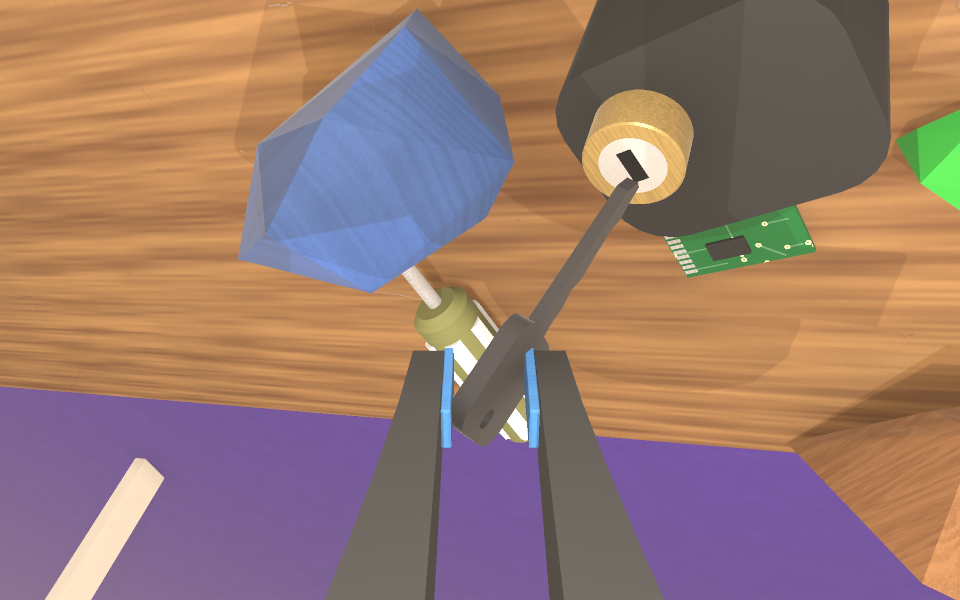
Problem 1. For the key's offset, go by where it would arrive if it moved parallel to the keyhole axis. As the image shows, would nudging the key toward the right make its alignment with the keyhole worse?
Yes
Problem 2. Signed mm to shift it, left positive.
0.8 mm
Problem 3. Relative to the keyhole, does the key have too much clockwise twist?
Yes.
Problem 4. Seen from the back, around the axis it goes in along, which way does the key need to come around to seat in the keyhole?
Counterclockwise
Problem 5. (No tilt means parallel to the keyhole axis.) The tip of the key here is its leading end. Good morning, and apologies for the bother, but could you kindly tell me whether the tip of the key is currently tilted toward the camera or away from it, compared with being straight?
Toward
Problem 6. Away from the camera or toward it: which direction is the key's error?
Away from the camera.
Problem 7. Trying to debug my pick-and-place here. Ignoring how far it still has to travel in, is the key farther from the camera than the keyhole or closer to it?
Farther
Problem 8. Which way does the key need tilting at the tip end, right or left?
Left
